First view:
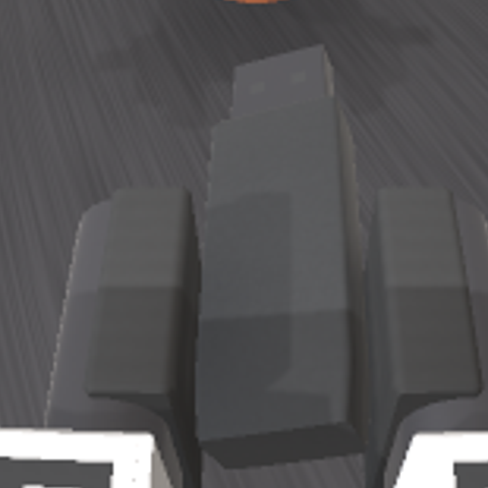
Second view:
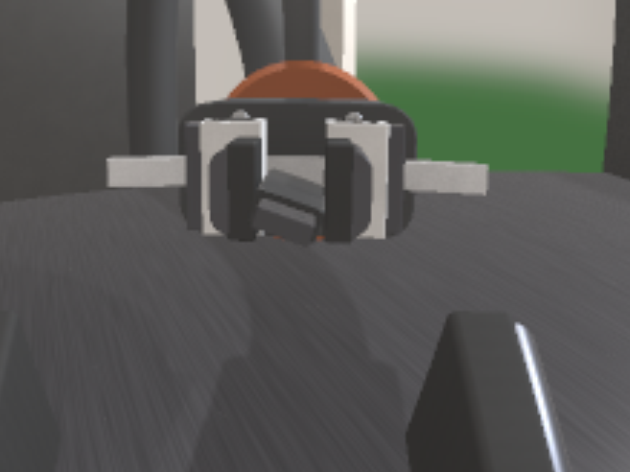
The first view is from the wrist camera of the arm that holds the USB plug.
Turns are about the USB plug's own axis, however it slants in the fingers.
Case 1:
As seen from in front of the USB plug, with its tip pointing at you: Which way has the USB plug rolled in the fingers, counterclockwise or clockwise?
Clockwise

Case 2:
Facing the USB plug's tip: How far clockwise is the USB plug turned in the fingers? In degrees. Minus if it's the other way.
18.5

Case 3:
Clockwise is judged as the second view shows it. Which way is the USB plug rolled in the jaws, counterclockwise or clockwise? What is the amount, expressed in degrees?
Clockwise, 18.5 degrees

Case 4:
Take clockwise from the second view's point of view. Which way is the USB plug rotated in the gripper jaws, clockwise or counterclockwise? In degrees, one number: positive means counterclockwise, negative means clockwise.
-18.5
